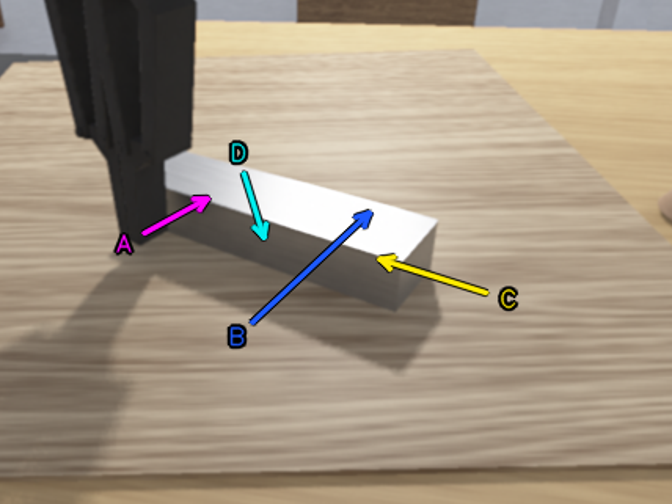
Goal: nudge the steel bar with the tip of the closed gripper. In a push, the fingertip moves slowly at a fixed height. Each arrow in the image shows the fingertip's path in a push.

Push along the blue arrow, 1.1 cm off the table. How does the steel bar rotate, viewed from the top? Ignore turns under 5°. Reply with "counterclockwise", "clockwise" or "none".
counterclockwise
